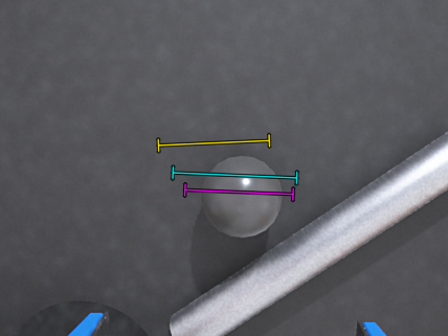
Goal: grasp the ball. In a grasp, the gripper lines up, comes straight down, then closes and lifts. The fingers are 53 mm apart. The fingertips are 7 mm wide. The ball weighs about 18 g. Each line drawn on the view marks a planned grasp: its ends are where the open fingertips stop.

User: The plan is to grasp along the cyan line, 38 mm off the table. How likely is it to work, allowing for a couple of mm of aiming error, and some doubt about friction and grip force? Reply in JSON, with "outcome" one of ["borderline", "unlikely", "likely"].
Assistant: {"outcome": "unlikely"}
